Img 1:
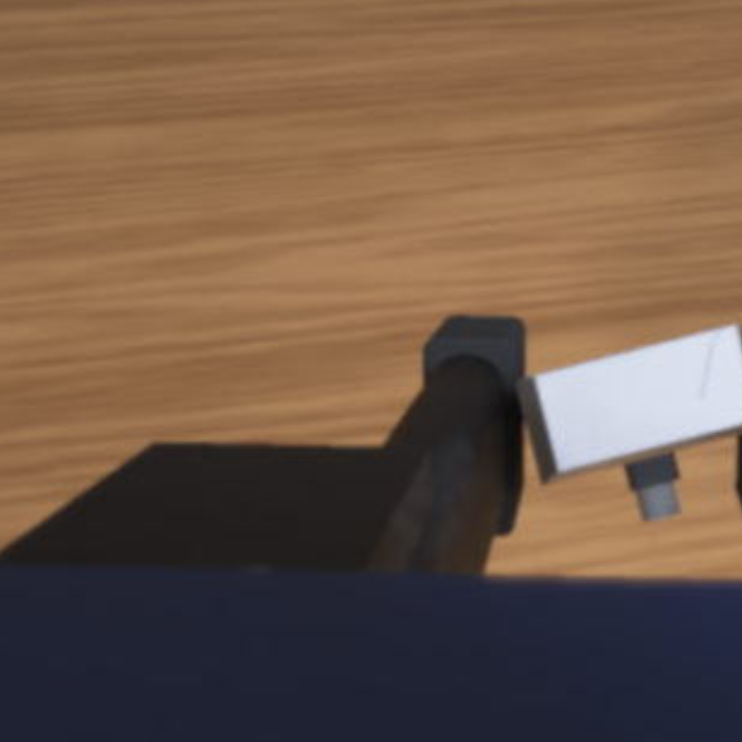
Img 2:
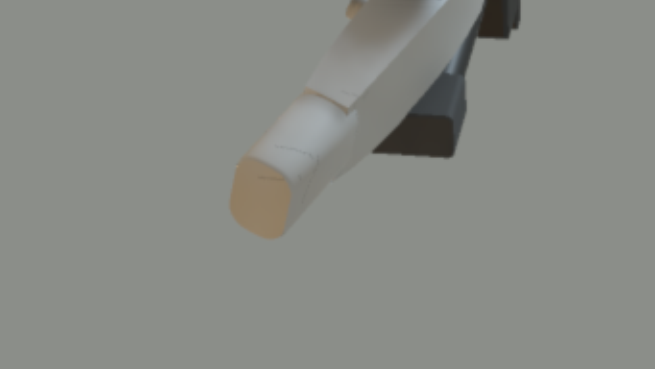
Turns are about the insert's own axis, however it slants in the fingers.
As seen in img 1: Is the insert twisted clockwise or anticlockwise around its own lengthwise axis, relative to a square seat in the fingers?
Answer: Anticlockwise
